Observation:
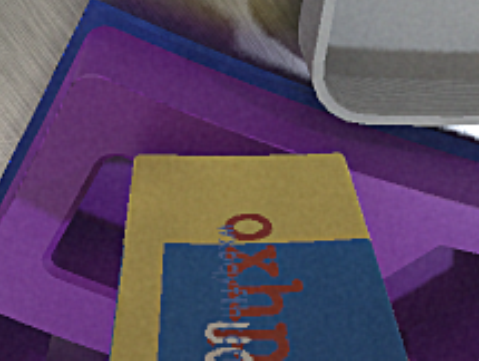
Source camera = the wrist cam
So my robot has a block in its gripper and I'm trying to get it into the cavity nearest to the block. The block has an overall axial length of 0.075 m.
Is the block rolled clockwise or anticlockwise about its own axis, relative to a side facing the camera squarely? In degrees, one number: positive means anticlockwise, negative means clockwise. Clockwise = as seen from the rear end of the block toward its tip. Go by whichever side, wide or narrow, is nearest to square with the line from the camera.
-6
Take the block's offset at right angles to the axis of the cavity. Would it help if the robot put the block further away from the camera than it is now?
Yes
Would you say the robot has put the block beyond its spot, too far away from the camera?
No
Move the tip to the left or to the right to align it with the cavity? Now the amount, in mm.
Left, 14 mm
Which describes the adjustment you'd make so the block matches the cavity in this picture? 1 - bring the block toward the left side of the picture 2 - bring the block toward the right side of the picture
1
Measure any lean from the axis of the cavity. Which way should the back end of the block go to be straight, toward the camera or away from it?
Toward the camera, by 3°.
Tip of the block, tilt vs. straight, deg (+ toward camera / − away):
3°
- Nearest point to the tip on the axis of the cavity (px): (173,261)
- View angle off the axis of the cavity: 38°
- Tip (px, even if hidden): (236,214)
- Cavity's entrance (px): (173,251)
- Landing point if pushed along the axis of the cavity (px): (235,205)
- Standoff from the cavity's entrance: 4 mm
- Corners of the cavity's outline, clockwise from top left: (109,155), (305,226), (230,331), (45,267)
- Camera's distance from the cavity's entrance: 19.8 cm
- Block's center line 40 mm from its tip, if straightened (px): (248,333)
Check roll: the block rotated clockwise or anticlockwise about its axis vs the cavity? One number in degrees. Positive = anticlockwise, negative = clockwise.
24
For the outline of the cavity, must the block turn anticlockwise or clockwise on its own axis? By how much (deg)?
Clockwise, 24°
